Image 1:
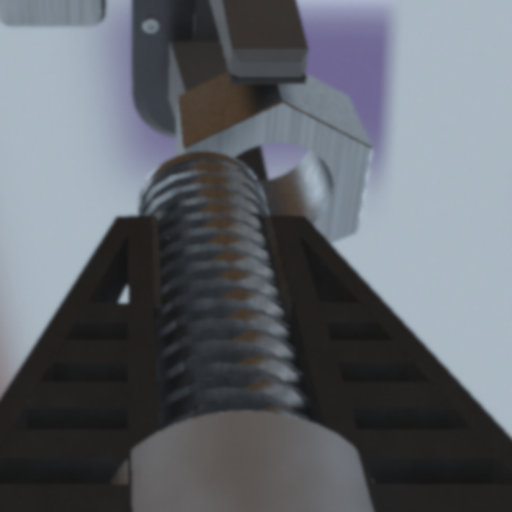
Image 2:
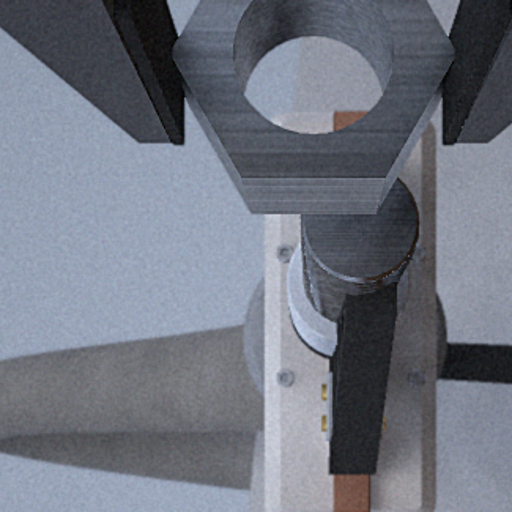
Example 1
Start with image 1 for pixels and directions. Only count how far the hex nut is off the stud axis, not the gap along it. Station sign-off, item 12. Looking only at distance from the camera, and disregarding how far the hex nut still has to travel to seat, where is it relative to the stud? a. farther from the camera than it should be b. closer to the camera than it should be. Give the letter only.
a
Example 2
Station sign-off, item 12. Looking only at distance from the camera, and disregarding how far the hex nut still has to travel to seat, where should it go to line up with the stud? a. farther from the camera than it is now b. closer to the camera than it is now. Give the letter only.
b
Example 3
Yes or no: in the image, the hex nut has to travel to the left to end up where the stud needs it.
Yes
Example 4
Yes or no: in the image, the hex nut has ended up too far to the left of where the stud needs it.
No
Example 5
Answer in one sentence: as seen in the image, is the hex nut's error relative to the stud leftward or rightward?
Its error is rightward.
